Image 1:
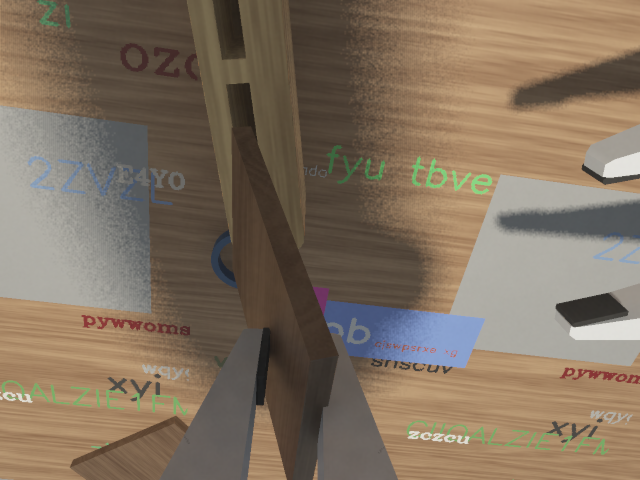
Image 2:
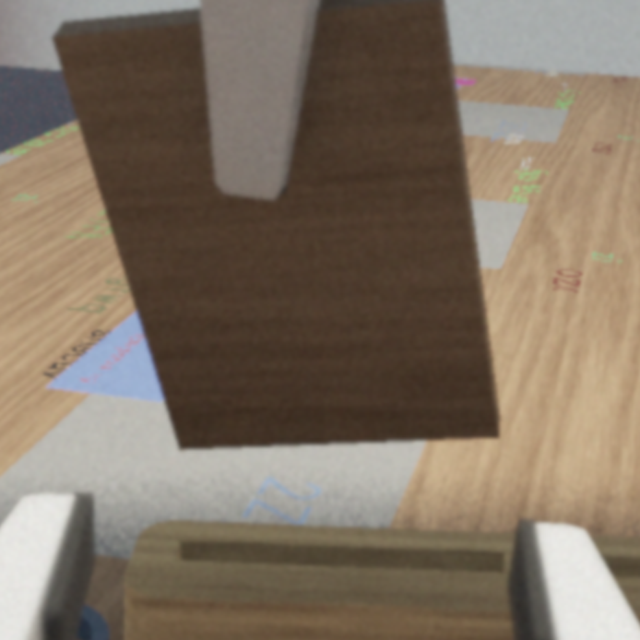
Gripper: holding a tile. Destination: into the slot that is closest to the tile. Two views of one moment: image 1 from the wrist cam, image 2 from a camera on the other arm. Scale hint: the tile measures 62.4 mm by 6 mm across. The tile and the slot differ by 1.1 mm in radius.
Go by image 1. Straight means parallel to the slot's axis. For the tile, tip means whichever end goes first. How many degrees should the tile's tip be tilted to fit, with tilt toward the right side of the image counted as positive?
19°
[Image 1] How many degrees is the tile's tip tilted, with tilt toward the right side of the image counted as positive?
-19°
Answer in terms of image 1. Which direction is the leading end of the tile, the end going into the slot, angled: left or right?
left
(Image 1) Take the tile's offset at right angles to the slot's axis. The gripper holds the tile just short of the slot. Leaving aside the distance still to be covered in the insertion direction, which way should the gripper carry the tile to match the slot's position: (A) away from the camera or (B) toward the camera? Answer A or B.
B
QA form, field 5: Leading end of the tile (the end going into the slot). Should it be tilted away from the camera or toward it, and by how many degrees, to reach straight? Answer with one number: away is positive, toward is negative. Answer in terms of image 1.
6°
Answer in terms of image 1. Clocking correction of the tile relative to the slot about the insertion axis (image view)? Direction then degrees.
CCW 8 deg
